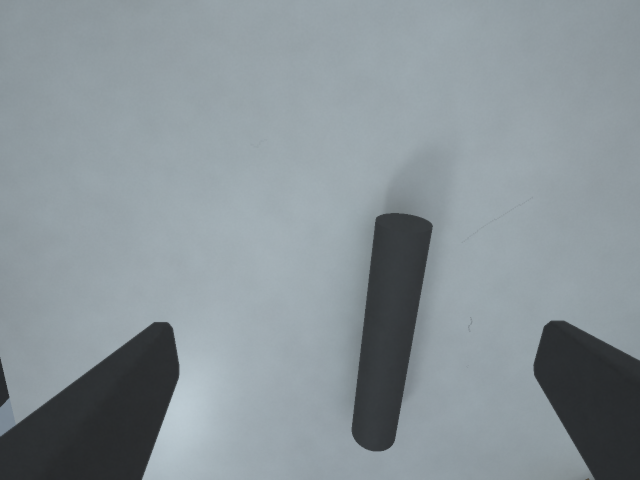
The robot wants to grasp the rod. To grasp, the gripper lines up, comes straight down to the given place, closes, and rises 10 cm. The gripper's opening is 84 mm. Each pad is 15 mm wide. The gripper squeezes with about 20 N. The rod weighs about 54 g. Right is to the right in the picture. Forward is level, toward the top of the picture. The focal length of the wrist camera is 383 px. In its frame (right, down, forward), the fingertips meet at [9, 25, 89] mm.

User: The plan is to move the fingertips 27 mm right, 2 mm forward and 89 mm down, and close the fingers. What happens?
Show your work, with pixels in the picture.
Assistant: Open fingertips: [304, 214] and [493, 214]
Their height above the table: 8 mm
Way in: clear.
The fingers overlap it by 17 mm from their tips.
Width at the pads: 24 mm
Once gripped, the pads press on it head-on.
Weight: about 54 g
Center of mass: [386, 340], 62 mm horizontally from the middle of where it's gripped
The pads can hold that.
Answer: It's held firmly, and lifts cleanly.
